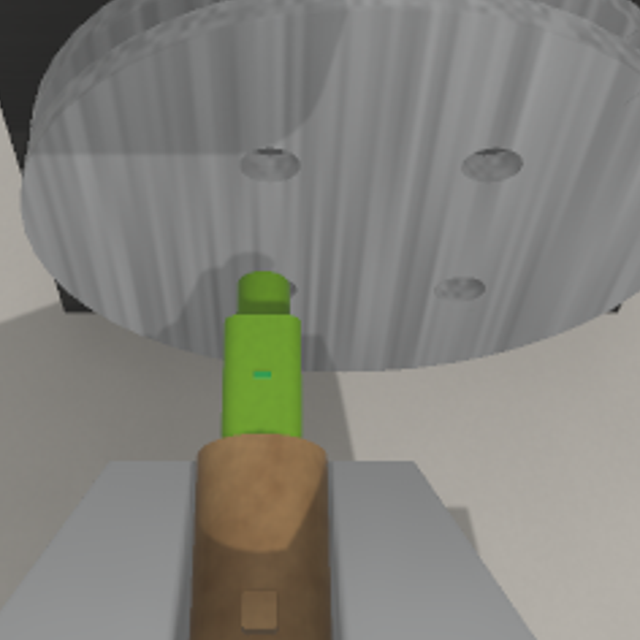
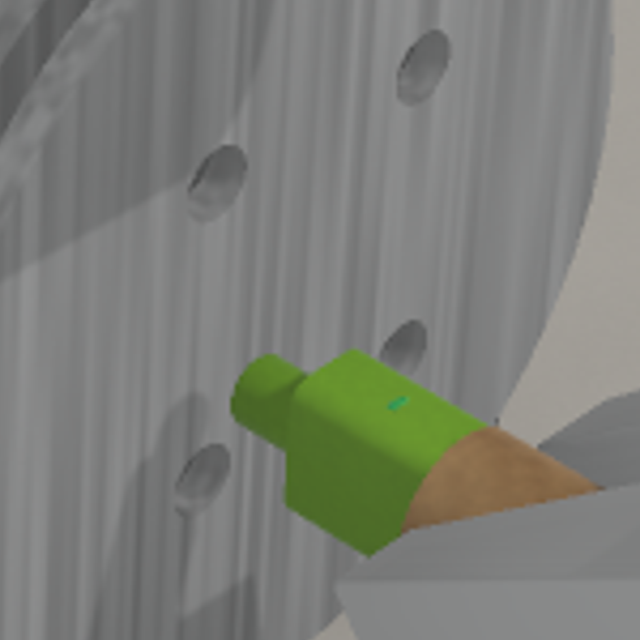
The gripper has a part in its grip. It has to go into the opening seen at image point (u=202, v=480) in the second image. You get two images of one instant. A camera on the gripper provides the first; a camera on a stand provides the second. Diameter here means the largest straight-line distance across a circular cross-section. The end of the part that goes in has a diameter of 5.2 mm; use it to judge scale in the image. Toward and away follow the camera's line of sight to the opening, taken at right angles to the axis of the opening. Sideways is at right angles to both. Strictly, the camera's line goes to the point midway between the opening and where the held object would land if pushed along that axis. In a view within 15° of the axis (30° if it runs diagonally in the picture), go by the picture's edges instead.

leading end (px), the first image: (263, 283)
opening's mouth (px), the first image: (270, 289)
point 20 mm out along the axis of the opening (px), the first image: (270, 472)
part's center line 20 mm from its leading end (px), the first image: (261, 485)
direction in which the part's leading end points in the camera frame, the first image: [0.00, -0.79, 0.62]
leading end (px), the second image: (255, 388)
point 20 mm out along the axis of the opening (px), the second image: (425, 620)
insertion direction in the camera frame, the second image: [-0.72, -0.35, 0.60]
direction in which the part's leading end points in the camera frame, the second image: [-0.72, -0.35, 0.60]
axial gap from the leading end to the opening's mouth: 4.9 mm
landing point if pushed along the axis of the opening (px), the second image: (201, 355)
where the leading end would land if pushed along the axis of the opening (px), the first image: (263, 239)

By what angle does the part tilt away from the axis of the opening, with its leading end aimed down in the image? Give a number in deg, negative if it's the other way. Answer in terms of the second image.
0

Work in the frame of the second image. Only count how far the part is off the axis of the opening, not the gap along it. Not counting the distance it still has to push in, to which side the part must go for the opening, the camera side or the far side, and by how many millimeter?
To the far side, 8.2 mm.

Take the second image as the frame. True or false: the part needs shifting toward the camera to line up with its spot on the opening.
False
